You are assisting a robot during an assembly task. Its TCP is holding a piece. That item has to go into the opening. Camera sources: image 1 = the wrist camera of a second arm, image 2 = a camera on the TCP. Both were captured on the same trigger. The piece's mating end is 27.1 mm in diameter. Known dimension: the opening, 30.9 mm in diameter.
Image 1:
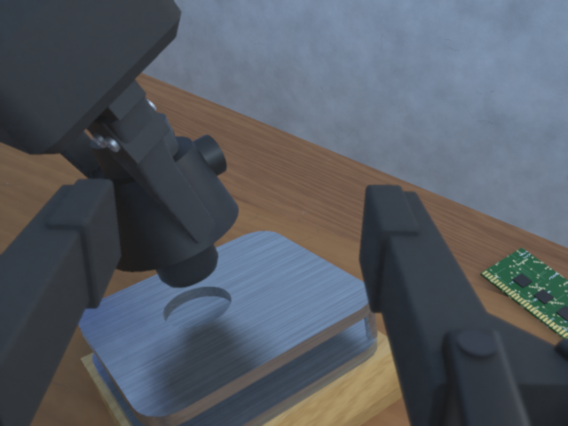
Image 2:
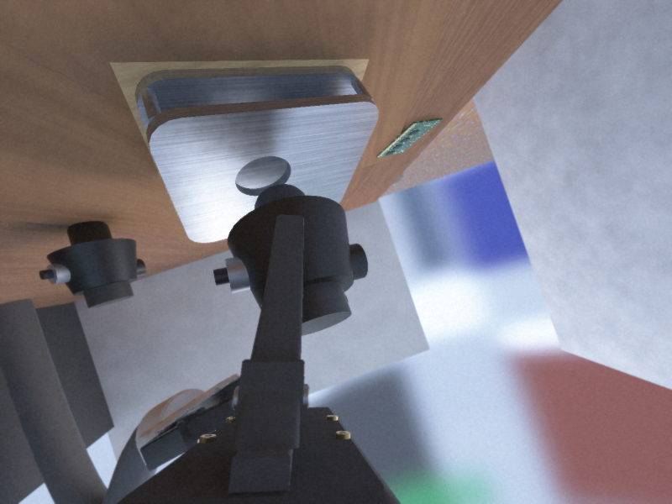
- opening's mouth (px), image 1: [197, 306]
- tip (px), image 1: [191, 271]
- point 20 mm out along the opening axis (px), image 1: [186, 267]
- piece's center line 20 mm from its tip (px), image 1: [174, 232]
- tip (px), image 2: [279, 199]
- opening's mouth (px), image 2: [264, 177]
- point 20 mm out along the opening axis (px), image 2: [277, 207]
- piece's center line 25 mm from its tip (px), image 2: [291, 240]
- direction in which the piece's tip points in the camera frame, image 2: [-0.32, -0.86, 0.39]
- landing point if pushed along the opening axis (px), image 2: [268, 175]
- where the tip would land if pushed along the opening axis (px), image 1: [200, 302]
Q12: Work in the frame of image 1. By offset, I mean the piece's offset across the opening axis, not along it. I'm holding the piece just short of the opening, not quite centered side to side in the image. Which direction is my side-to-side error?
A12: Rightward.
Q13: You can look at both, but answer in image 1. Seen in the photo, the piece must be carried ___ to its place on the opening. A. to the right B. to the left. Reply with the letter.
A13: B
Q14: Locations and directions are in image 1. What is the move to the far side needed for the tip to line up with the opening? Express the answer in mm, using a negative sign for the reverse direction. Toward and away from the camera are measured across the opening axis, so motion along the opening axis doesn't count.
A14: -2.1
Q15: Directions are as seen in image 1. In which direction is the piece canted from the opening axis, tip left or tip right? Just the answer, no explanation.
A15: right
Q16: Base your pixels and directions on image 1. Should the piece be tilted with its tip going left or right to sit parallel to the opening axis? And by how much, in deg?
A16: 8 degrees left
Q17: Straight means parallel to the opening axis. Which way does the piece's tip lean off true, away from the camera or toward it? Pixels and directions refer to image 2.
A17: Away
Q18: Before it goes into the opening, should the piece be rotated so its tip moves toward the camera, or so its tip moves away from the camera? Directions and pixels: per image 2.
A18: It should be rotated so its tip moves toward the camera.
